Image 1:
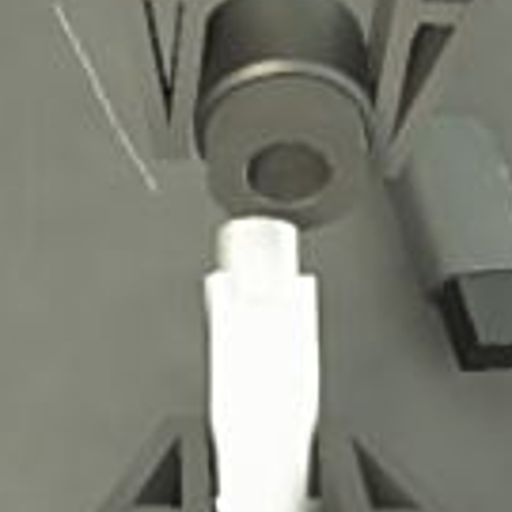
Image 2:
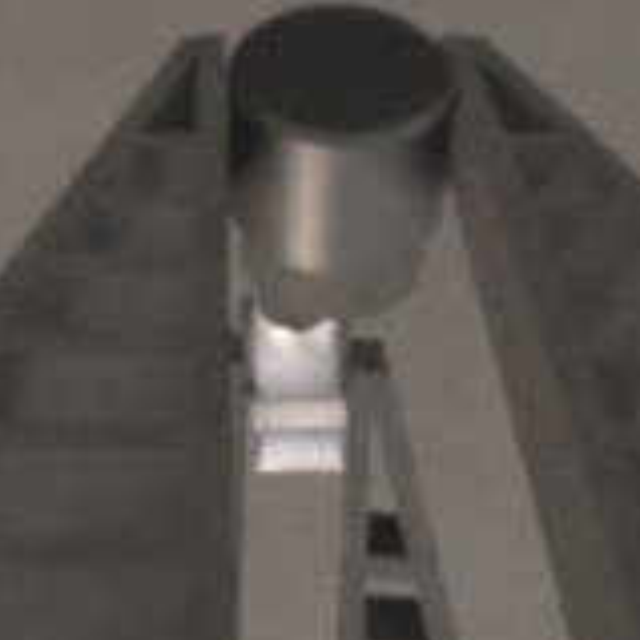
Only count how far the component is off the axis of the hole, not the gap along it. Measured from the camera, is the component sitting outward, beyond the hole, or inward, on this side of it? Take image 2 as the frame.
Outward
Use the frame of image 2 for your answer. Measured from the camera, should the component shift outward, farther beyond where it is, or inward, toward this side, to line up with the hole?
Inward
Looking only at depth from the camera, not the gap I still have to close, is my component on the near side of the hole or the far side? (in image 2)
It's on the far side.
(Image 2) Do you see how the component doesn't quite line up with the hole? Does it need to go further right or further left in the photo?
It needs to go further right.
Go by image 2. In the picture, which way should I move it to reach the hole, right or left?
right
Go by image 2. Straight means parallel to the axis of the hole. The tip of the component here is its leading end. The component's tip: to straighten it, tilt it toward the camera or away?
Away, by 25°.
